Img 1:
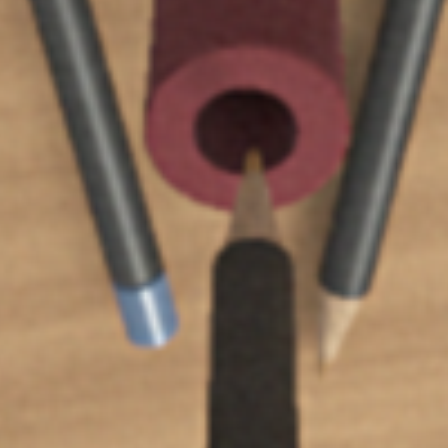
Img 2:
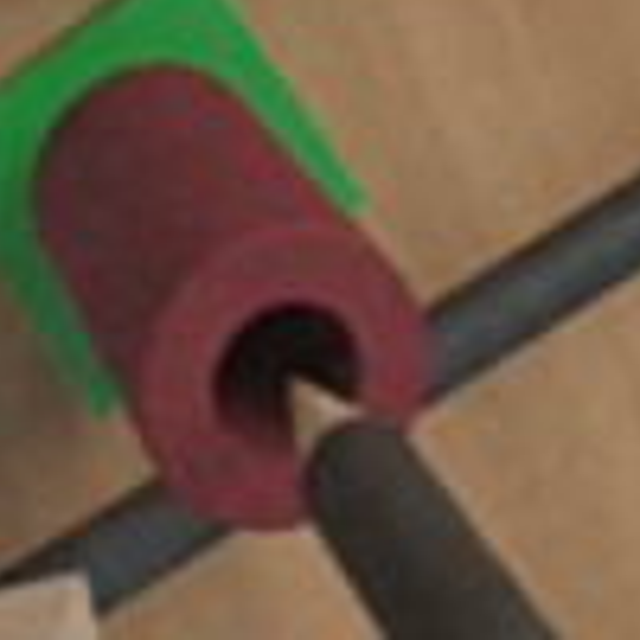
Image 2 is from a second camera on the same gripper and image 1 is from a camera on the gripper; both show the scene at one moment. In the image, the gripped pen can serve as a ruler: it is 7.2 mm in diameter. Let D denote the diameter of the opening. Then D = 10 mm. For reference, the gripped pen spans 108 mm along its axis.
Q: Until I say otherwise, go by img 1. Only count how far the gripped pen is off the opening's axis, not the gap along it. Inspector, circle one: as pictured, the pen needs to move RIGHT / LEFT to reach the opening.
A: Left
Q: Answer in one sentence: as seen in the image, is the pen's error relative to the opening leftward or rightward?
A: Its error is rightward.
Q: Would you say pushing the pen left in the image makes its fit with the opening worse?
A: No
